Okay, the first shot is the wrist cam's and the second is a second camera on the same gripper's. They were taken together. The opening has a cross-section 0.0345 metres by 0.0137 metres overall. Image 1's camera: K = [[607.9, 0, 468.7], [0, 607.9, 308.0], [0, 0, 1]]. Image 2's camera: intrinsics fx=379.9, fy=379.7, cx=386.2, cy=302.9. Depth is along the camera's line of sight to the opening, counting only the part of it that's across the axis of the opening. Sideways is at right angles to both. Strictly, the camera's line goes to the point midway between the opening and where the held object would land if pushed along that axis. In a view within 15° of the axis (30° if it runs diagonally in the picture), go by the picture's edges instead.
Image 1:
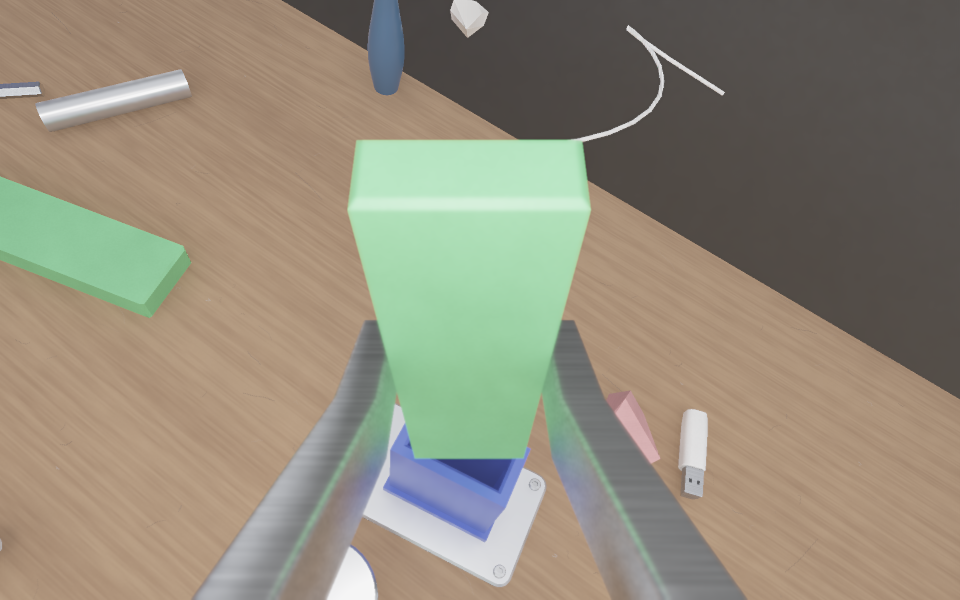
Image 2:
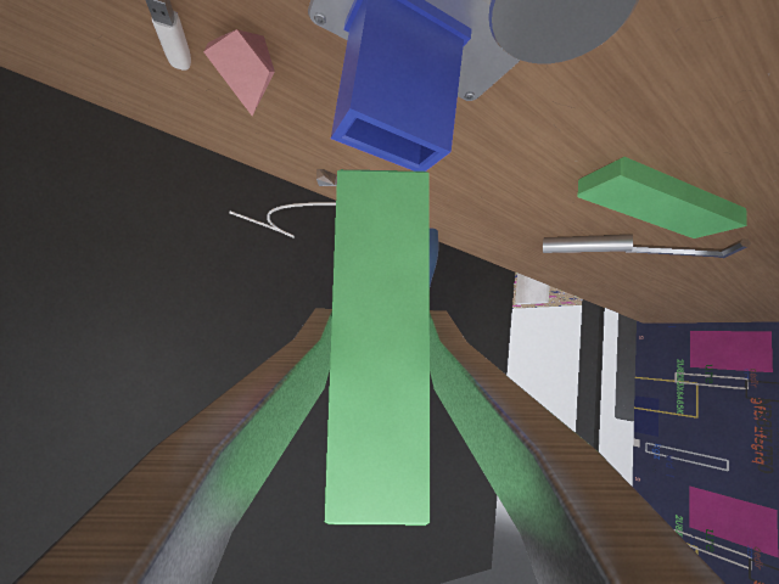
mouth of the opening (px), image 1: (461, 449)
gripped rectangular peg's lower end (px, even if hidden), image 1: (469, 438)
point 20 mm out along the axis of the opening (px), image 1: (468, 431)
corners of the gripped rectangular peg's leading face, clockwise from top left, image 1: (420, 422), (518, 422), (519, 455), (419, 455)
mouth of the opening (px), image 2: (390, 145)
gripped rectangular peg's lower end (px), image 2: (383, 177)
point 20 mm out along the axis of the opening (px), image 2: (383, 191)
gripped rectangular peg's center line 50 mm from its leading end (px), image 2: (381, 303)
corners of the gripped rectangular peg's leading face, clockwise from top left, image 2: (340, 169), (425, 171), (422, 184), (343, 182)
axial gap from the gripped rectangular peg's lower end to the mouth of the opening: 1.44 cm
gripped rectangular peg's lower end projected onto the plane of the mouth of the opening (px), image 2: (388, 143)
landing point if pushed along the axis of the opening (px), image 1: (464, 451)

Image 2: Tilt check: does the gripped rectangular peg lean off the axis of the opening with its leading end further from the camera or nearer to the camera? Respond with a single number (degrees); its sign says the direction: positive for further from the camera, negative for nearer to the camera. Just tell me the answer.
-0.4

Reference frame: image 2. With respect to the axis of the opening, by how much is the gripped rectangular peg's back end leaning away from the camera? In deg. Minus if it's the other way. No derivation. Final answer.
+0.4

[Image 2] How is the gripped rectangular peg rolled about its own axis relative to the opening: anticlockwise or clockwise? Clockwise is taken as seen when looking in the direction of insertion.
anticlockwise

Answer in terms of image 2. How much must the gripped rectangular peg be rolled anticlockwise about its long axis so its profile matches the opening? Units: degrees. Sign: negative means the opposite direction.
-25.0

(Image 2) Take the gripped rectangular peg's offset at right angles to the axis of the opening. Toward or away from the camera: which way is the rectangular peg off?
Toward the camera

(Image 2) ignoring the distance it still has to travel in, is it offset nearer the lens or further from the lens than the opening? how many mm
nearer the lens, 0.6 mm

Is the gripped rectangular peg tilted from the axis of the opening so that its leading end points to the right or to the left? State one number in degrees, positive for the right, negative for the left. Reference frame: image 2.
-6.8

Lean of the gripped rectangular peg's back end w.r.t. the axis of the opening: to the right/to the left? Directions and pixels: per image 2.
right

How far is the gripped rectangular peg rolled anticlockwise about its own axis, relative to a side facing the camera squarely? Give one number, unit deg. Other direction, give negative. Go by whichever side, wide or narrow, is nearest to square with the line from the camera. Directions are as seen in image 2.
0.0

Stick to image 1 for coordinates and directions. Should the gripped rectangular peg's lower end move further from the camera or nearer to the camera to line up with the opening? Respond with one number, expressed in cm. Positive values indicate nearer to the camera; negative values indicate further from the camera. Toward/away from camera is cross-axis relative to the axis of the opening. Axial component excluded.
-0.03

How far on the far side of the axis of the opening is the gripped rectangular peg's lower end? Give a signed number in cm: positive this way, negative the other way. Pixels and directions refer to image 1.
-0.03
